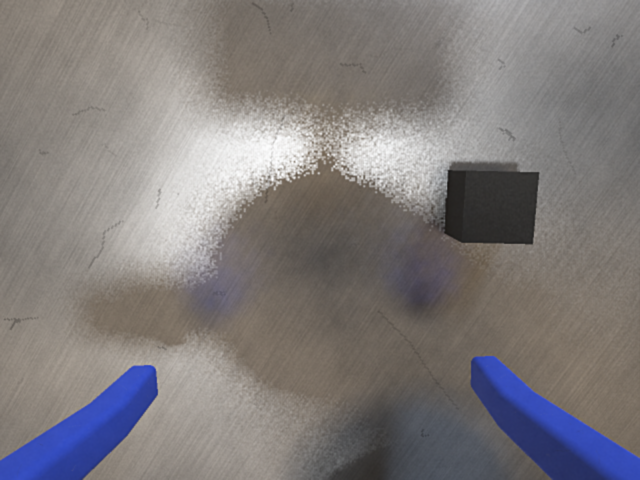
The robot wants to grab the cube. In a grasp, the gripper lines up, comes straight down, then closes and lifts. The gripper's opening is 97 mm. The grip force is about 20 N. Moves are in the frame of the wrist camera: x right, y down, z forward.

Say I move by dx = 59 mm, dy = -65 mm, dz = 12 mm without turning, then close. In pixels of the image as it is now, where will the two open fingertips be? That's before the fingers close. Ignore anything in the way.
[344, 175] and [635, 166]

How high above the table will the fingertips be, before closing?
16 mm

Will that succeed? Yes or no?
Yes

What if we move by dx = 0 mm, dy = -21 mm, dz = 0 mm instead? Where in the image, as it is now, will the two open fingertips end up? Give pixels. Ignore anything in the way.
[157, 315] and [470, 306]

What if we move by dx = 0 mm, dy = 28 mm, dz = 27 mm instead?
[181, 437] and [447, 430]

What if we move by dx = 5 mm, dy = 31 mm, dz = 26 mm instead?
[194, 446] and [461, 440]
